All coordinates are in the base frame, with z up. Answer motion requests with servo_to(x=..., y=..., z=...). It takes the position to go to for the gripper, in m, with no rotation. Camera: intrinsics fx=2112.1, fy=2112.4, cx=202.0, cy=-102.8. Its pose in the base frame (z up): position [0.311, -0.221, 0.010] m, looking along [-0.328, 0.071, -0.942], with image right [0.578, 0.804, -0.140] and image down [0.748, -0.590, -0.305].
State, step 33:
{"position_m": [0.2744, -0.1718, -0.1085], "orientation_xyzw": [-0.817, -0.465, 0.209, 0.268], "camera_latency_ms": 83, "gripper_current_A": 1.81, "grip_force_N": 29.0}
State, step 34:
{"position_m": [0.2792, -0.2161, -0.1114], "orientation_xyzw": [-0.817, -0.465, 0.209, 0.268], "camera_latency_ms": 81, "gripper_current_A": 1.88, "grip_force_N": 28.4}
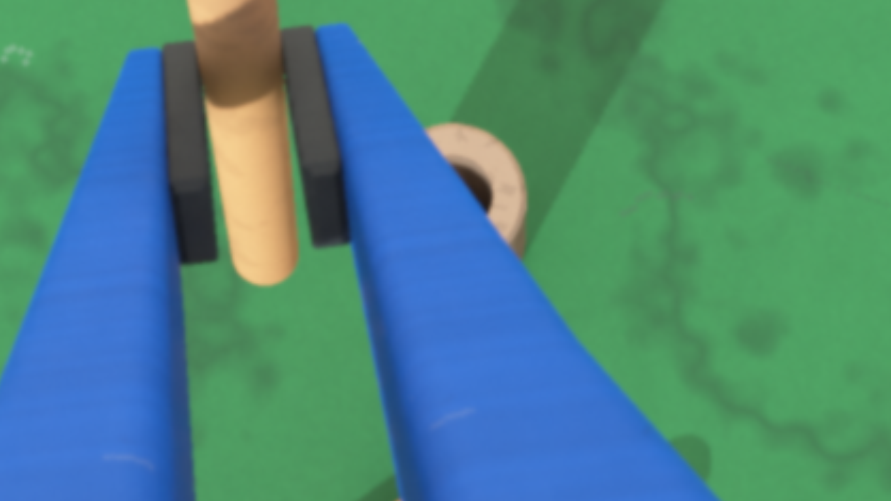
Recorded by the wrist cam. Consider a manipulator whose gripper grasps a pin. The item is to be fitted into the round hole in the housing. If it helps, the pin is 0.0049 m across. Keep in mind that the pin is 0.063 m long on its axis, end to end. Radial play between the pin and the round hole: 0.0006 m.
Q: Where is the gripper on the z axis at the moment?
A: -0.1114

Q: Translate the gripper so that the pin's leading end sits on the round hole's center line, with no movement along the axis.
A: servo_to(x=0.2834, y=-0.2022, z=-0.1114)
